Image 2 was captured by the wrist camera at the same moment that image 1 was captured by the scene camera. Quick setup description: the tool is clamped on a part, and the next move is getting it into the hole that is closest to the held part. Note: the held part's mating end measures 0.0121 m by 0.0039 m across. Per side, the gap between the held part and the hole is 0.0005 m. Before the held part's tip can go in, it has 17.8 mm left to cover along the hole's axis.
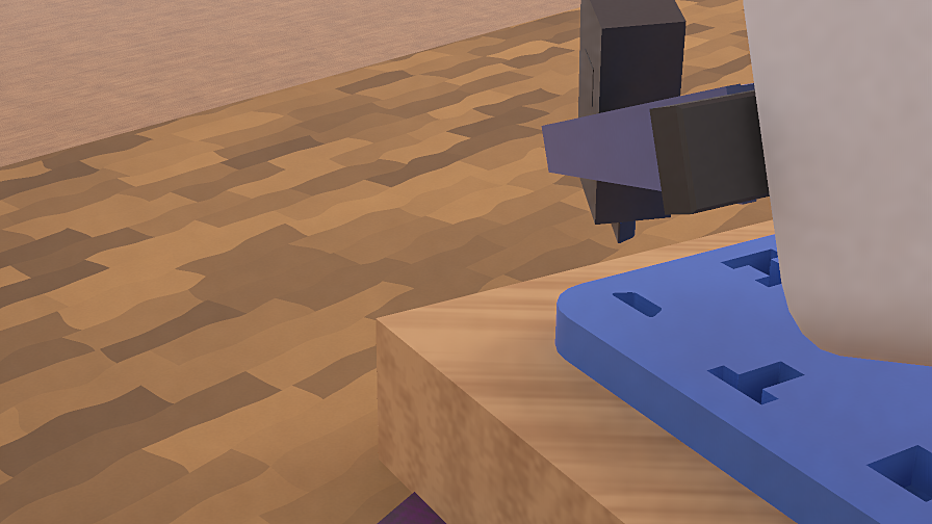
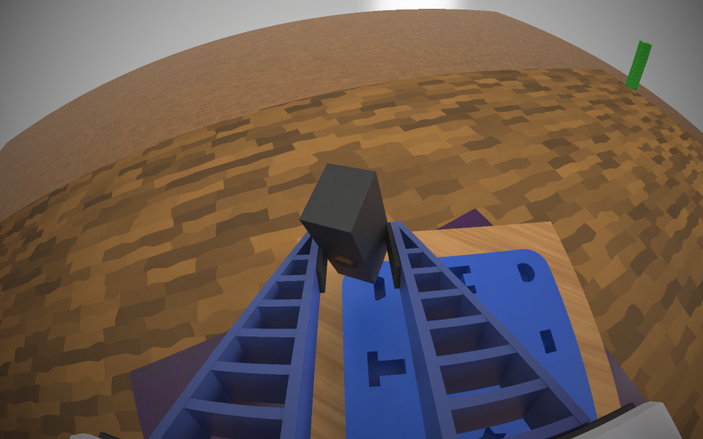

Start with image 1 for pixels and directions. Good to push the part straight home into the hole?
Not yet. Swing the part's top 15 degrees farther from the camera, pivoting on its tip. Turn it 25 degrees counterclockwise, as seen from its top. Shift the part 4.7 mm right and 1.9 mm farther from the camera. Then push it straight in.
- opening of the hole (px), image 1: [639, 303]
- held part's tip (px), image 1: [621, 225]
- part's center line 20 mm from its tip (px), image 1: [625, 141]
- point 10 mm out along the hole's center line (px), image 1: [642, 258]
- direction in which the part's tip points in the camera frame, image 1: [0.03, 0.79, 0.62]
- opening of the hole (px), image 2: [379, 287]
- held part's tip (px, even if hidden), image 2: [368, 263]
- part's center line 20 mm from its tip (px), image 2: [359, 242]
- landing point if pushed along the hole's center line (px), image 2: [368, 285]
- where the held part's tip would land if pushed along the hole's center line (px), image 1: [616, 305]
